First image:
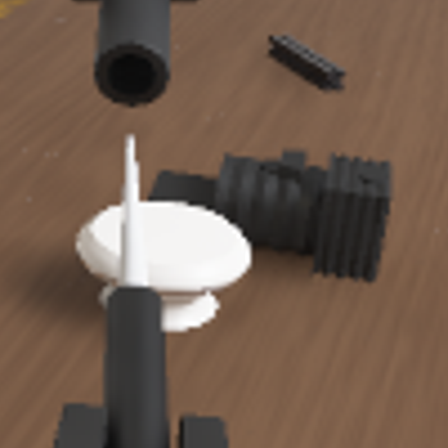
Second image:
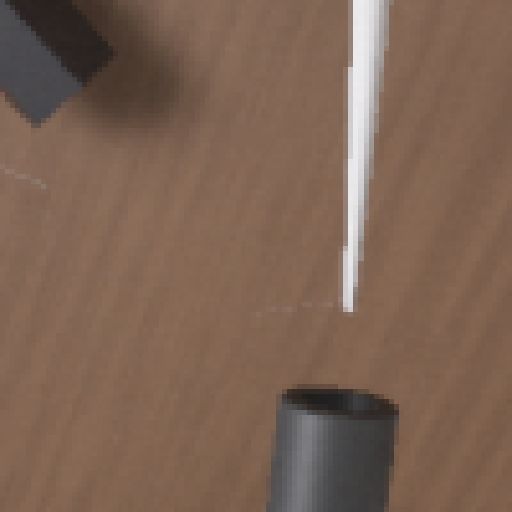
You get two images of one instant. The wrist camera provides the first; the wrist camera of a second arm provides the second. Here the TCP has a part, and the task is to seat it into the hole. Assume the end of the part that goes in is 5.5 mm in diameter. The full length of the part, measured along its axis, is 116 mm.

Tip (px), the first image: x=130, y=138
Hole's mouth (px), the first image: x=131, y=75
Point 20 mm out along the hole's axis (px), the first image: x=127, y=134
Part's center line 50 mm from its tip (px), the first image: x=133, y=302
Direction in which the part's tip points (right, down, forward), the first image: [-0.04, -0.65, 0.76]
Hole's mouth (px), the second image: x=339, y=400
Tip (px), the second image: x=349, y=310
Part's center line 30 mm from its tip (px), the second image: x=367, y=66
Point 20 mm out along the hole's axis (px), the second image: x=359, y=239
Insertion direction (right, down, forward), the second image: [-0.11, 0.95, 0.28]
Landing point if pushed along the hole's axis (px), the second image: x=340, y=386
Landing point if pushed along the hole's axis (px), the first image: x=131, y=109
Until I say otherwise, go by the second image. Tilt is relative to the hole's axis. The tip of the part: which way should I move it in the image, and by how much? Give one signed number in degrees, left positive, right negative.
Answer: 3°
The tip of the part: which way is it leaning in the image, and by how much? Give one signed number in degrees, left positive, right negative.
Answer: -3°
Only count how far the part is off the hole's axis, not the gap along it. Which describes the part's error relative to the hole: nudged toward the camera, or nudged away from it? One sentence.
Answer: It's nudged away from the camera.
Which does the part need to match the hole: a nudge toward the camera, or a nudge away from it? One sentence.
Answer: It needs a nudge toward the camera.
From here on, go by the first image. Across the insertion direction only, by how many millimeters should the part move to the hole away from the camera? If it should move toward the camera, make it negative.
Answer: -7.9 mm
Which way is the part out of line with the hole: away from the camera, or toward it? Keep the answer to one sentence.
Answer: It is out of line away from the camera.
